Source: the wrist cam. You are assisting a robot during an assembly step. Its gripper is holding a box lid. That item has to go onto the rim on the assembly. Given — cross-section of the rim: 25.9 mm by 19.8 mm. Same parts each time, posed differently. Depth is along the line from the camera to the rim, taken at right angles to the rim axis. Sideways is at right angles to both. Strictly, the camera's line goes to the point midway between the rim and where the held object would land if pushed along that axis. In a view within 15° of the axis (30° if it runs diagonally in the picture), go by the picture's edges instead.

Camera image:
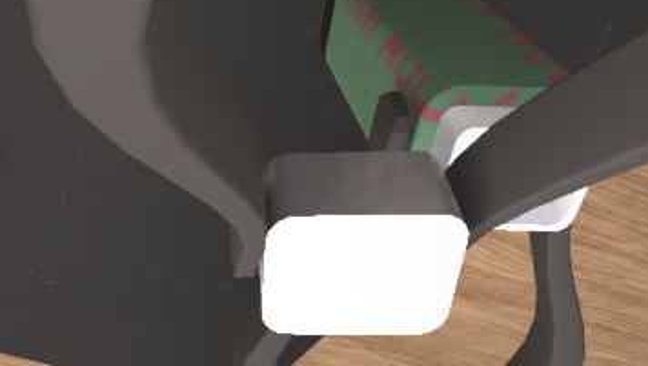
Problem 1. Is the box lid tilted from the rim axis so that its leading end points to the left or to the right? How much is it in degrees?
5° right
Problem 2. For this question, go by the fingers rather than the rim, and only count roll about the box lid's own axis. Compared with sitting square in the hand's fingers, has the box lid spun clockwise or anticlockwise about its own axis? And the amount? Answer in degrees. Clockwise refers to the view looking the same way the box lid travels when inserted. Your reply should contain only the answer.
0°
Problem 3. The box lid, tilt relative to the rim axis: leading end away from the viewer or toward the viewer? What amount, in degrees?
0°
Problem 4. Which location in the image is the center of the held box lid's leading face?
(345, 211)

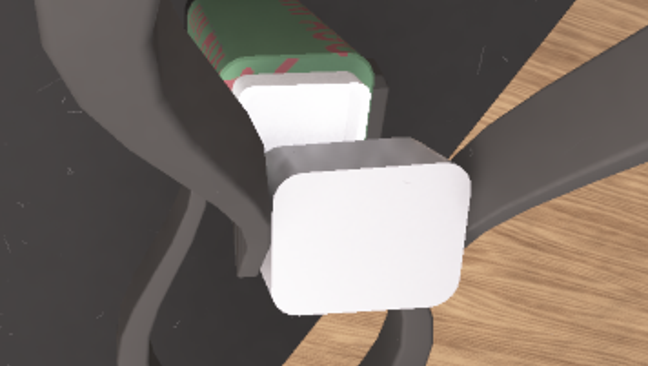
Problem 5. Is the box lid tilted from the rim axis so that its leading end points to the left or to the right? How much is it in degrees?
3° left
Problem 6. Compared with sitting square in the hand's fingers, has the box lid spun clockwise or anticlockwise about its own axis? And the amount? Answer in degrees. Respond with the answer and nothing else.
0°
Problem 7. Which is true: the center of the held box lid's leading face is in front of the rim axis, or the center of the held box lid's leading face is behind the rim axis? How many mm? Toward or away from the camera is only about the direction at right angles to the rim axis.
3.9 mm behind
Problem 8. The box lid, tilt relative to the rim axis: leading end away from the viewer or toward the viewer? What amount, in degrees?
6° away
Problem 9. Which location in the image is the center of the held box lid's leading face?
(337, 207)

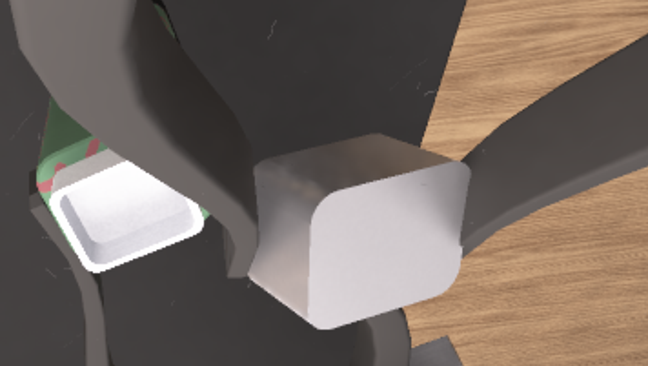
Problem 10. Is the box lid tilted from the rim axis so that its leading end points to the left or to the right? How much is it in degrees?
23° left
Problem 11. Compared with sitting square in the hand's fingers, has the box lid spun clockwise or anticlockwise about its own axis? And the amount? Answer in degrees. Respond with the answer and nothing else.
1° anticlockwise
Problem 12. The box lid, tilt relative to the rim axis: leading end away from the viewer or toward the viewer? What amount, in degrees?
2° away
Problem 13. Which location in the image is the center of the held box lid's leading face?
(318, 209)

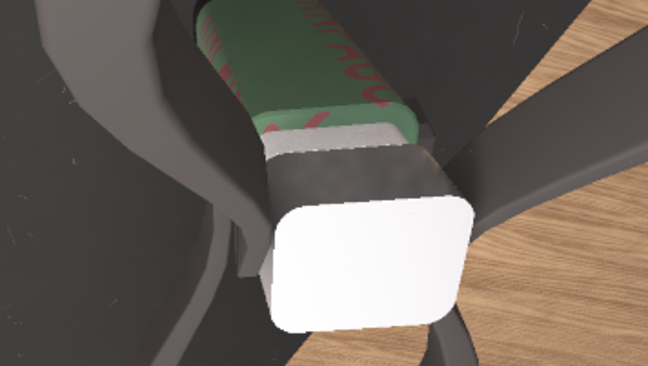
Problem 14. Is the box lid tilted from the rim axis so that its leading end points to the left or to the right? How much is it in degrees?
0°
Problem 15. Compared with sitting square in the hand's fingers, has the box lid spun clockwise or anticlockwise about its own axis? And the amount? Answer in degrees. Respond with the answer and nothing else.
0°
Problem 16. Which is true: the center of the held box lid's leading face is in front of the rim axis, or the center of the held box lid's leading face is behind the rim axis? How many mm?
0.0 mm
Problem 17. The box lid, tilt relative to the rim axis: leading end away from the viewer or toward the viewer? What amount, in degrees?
0°
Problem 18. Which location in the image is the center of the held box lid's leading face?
(339, 210)

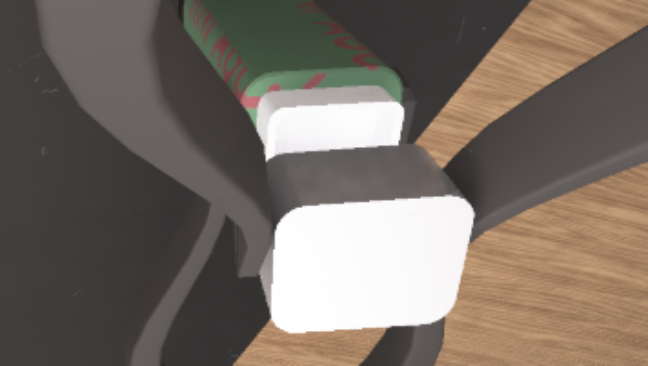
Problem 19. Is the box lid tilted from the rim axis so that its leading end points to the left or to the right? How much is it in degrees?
4° right
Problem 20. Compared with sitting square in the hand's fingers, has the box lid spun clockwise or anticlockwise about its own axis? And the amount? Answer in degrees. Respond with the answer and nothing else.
0°
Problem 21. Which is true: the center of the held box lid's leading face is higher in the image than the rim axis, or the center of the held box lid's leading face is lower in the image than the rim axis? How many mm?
0.9 mm lower
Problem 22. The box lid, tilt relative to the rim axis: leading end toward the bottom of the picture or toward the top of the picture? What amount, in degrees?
1° up
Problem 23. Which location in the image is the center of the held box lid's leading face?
(339, 210)

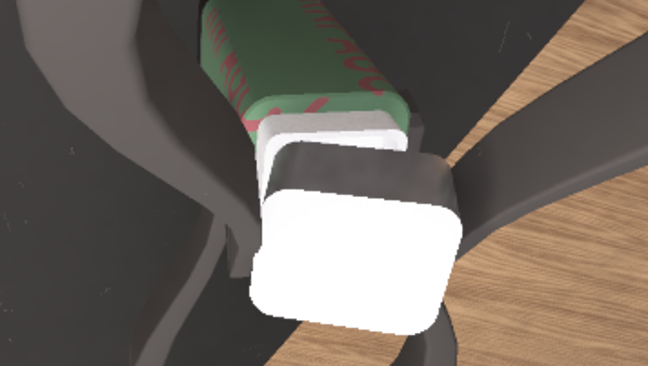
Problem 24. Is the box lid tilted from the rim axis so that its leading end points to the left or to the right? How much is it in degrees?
13° right
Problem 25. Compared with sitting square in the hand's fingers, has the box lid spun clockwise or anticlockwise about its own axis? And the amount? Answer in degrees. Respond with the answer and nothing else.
5° clockwise
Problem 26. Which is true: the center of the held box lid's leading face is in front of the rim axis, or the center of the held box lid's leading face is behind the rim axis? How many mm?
1.7 mm in front
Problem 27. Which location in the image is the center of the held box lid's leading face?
(352, 208)
